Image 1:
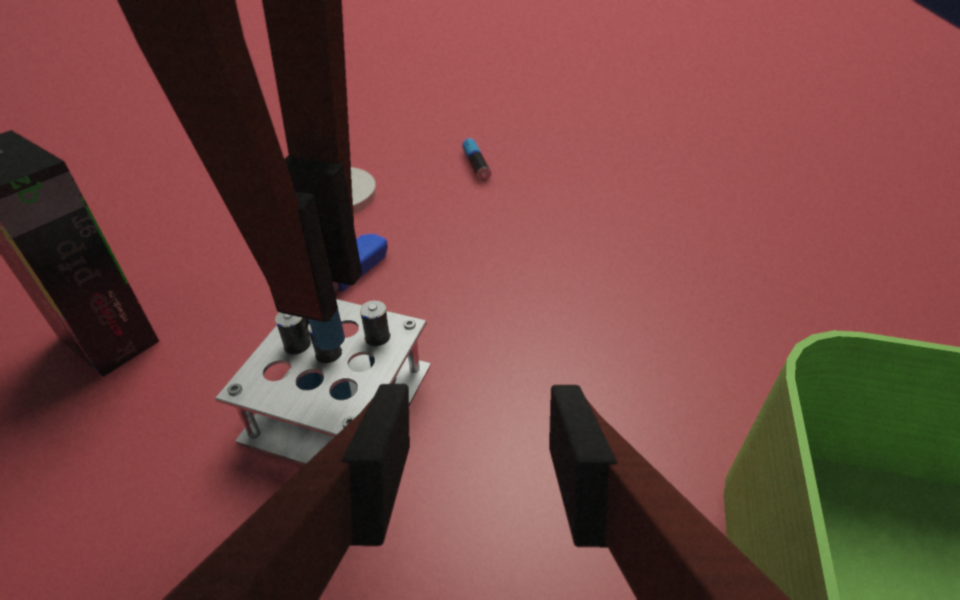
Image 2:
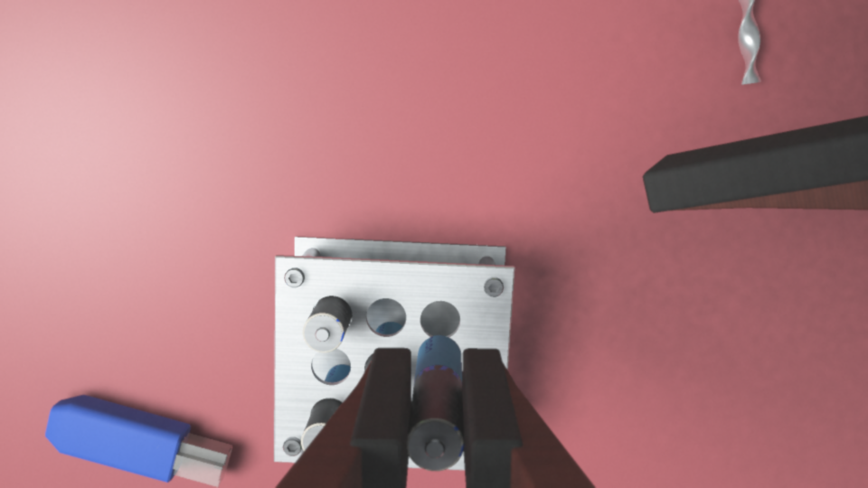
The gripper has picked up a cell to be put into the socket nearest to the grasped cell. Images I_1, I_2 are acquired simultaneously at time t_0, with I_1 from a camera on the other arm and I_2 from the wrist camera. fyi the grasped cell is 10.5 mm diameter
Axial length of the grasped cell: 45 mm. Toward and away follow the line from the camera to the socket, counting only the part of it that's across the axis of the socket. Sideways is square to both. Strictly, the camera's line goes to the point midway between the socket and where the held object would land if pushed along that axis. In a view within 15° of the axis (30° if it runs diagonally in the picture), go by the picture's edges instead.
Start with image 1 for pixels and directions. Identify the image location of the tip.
x=330, y=340
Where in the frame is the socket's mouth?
x=343, y=388
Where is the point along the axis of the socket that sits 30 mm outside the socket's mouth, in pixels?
x=330, y=334
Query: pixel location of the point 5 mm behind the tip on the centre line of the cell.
x=327, y=330
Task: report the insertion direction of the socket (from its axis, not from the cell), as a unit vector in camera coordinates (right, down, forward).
[0.00, 0.74, 0.67]
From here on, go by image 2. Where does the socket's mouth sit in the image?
x=440, y=320
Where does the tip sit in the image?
x=439, y=355
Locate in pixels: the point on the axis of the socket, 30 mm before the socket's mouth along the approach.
x=440, y=358
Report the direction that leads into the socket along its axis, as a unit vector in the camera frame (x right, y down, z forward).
[0.00, -0.19, 0.98]
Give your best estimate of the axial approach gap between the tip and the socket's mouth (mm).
26.4
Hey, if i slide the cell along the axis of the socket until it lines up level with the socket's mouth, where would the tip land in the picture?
x=439, y=322
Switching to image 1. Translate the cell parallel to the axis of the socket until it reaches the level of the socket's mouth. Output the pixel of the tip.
x=342, y=388
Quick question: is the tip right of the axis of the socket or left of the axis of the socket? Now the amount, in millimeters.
0.4 mm left
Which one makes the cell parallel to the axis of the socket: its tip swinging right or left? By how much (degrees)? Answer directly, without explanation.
1° left
